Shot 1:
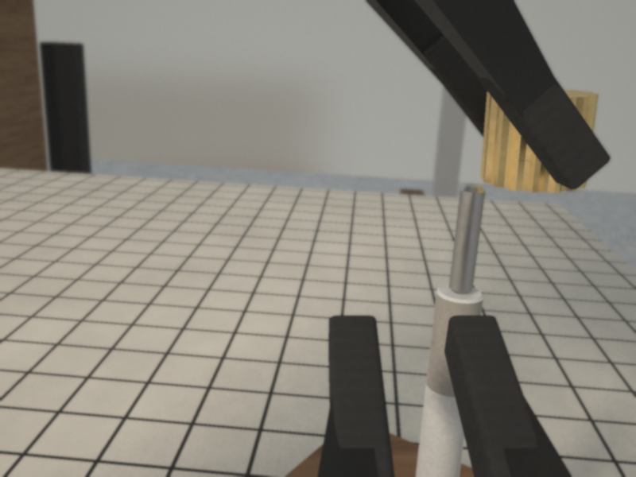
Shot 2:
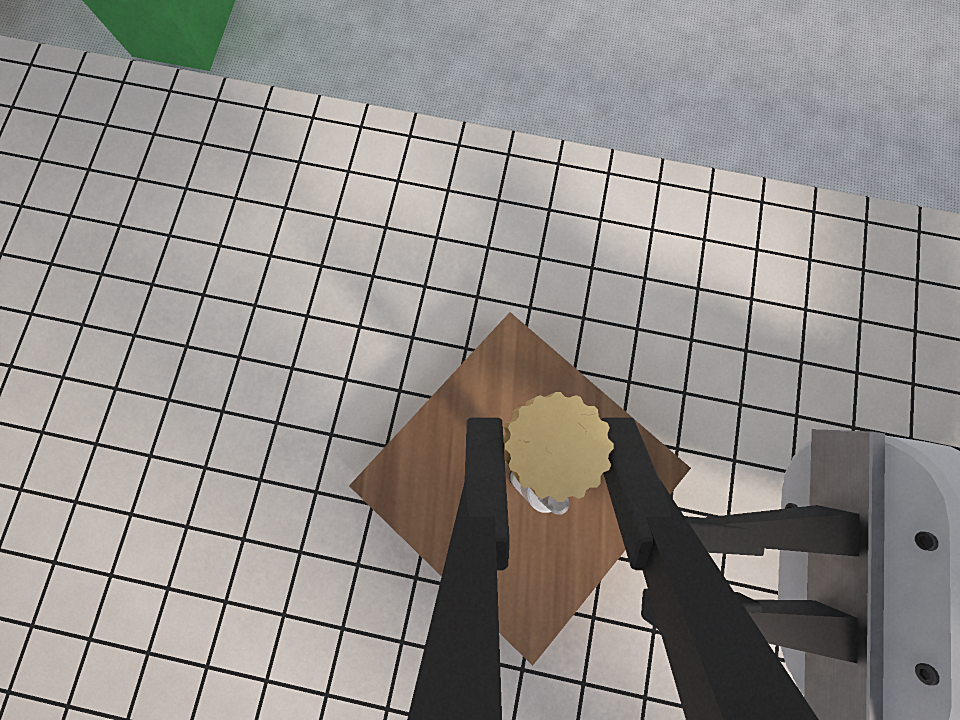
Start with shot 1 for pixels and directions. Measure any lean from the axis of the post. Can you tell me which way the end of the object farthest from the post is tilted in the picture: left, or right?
Left
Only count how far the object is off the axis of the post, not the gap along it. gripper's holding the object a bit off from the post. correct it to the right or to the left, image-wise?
to the left
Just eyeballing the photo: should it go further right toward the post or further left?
It should go further left.
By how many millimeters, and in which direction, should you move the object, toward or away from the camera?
9 mm toward the camera
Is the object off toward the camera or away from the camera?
away from the camera
